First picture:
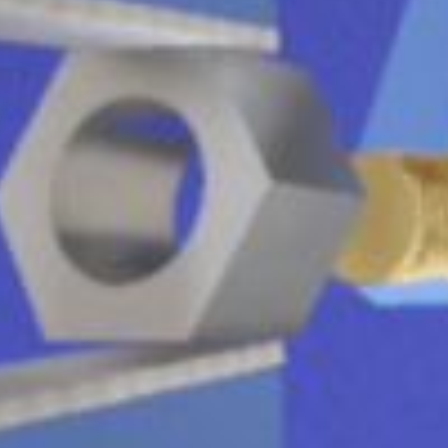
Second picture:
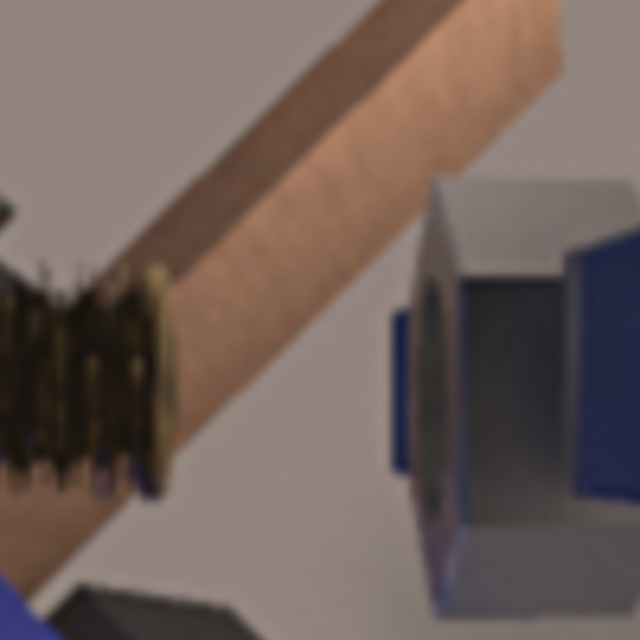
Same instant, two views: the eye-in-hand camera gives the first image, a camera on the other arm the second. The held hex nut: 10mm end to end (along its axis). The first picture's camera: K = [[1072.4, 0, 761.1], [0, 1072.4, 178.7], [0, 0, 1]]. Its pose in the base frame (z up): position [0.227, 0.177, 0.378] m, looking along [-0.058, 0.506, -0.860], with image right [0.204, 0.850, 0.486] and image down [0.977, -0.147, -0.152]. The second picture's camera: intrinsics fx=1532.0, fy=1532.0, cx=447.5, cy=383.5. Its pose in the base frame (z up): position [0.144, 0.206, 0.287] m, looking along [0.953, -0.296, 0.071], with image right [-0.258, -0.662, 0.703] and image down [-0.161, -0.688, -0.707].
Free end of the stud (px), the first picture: (362, 218)
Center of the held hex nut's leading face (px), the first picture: (241, 205)
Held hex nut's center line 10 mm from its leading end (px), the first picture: (128, 190)
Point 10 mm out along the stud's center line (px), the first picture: (279, 223)
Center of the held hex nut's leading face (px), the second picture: (431, 399)
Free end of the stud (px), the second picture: (165, 383)
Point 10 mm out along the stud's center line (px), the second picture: (366, 383)
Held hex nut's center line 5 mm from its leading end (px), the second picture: (529, 398)
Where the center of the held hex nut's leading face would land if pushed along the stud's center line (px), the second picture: (167, 400)
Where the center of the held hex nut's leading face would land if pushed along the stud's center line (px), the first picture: (353, 202)
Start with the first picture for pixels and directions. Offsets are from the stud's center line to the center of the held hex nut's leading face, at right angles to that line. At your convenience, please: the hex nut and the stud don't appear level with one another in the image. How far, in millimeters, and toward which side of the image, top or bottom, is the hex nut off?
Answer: Toward the top, 1.4 mm
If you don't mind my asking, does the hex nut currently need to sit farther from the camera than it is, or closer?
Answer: closer
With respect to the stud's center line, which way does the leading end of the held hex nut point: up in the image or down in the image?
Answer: Down
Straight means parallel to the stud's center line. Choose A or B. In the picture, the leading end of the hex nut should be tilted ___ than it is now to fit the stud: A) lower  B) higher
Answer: B
